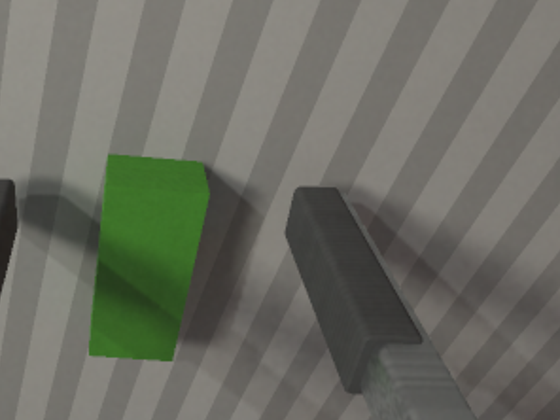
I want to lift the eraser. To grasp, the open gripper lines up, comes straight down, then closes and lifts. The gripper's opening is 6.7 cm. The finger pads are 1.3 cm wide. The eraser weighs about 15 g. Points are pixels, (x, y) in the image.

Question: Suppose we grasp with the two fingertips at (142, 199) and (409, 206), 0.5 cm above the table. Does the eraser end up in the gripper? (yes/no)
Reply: no
